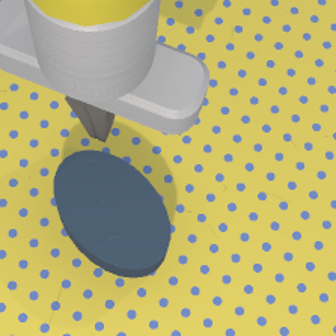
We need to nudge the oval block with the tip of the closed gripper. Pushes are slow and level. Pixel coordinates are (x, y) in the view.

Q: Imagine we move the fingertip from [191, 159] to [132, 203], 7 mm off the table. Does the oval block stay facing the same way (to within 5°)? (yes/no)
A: yes
